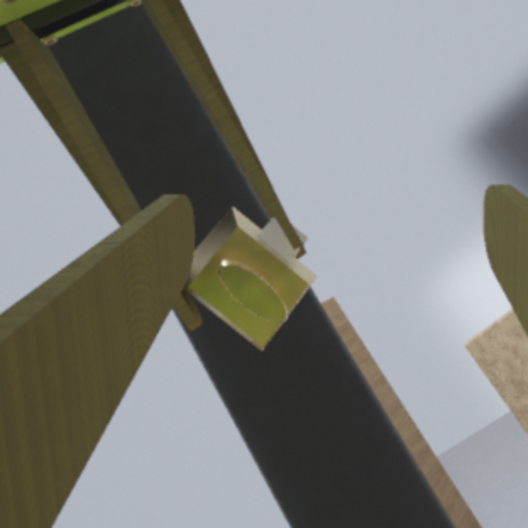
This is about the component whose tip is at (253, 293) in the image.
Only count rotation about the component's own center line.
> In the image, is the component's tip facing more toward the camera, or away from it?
toward
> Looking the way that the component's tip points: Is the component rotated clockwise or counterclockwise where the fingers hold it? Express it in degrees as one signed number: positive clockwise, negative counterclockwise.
20
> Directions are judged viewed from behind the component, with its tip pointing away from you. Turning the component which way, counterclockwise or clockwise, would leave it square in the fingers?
counterclockwise
